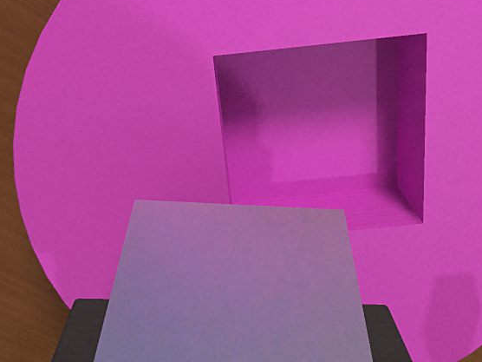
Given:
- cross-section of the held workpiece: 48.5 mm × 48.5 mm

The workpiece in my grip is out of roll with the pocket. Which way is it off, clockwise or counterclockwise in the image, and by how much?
Clockwise, by 8°.
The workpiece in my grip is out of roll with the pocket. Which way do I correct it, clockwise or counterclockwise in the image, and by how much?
Counterclockwise, by 8°.
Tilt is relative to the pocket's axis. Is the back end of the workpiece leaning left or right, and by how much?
Left, 6°
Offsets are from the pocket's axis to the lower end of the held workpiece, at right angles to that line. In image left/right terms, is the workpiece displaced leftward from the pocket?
Yes
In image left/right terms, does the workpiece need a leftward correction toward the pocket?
No
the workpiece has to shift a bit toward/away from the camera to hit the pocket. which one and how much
toward, 22.4 mm
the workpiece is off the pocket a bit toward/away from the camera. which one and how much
away, 22.4 mm
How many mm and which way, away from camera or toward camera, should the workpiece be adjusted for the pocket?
22.4 mm toward the camera.
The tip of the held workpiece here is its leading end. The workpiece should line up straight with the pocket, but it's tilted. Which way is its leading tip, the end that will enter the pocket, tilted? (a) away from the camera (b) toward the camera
b
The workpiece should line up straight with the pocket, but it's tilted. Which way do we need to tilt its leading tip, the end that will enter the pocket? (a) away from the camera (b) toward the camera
a
